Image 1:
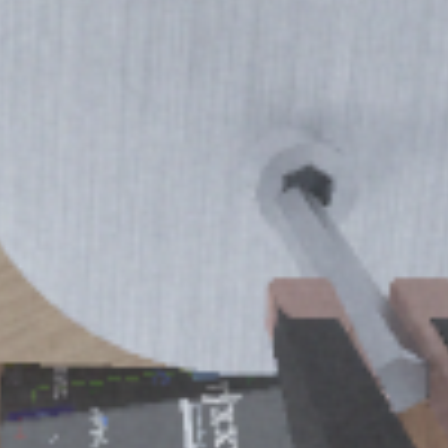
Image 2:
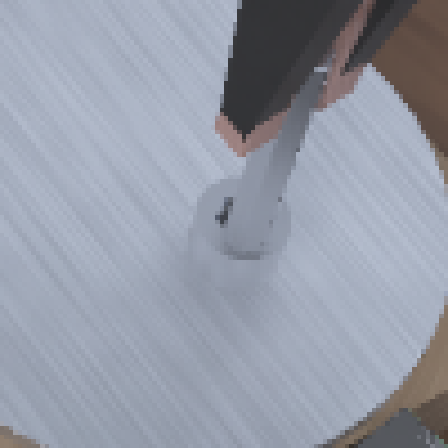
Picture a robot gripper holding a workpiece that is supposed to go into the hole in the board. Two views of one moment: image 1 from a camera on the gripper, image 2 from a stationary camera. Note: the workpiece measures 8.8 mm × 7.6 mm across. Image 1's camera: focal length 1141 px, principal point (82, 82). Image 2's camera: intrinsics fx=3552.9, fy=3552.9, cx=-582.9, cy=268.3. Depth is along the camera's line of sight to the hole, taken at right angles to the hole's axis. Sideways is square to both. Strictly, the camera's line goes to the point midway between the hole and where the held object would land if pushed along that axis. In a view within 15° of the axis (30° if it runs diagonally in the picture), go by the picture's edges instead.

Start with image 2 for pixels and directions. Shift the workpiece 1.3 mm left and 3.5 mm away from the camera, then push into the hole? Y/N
No. Roll the workpiece 3° clockwise, as seen from its back end. Then make that move, and slide it straight in.
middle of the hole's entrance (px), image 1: (306, 191)
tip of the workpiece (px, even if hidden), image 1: (294, 208)
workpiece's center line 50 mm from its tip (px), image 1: (372, 337)
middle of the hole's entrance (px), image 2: (243, 218)
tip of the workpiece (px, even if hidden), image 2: (245, 235)
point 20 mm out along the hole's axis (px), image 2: (263, 162)
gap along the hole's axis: 0.1 mm
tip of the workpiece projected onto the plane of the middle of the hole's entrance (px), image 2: (245, 235)
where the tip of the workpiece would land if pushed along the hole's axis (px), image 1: (294, 208)
